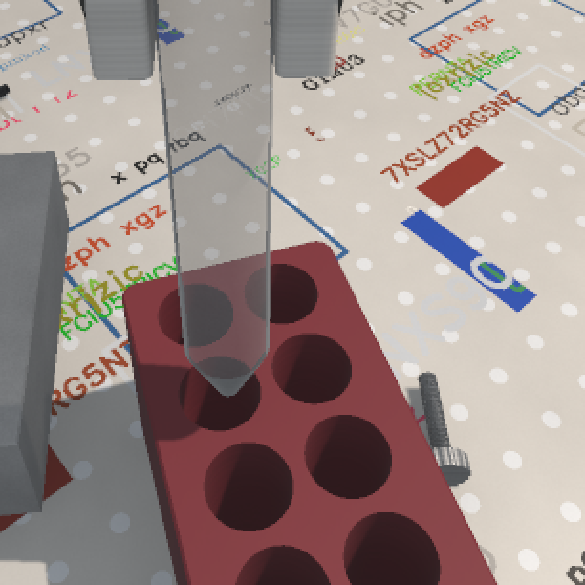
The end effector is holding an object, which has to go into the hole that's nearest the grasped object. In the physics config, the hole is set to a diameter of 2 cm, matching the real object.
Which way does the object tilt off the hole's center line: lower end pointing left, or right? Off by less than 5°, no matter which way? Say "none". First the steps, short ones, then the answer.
Lower end at [228, 387]
50 mm back along its center line: [222, 238]
If it were straight, that would be at [225, 248]
The difference has a component of 2.5 px left
At about 5.07 px/mm, that's 2.5 / 5.07 = 0.5 mm
Its top leans asin(0.5 / 50) = 1° that way, so its lower end points right
Answer: none

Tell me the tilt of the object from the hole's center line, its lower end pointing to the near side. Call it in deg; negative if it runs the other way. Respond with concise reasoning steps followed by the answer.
Lower end at [228, 387]
50 mm back along its center line: [222, 238]
If it were straight, that would be at [225, 248]
The difference has a component of 10.3 px to the far side
At about 3.9 px/mm, that's 10.3 / 3.9 = 2.6 mm
Its top leans asin(2.6 / 50) = 3° that way, so its lower end points to the near side
Answer: +3

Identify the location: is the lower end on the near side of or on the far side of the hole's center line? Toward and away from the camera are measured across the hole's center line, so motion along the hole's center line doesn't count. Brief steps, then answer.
Lower end at [228, 387], hole at [220, 392]
Gap along the axis ≈ 7.2 mm
Pushed straight in, it lands at [228, 403]
Its miss has a component of 11.7 px to the near side
Scale that way ≈ 3.77 px/mm
Offset = 11.7 / 3.77 = 3.1 mm
Answer: near side
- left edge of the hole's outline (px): [178, 394]
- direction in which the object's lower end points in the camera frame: [0.01, 0.80, 0.61]
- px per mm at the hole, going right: 4.1
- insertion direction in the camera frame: [0.00, 0.76, 0.65]
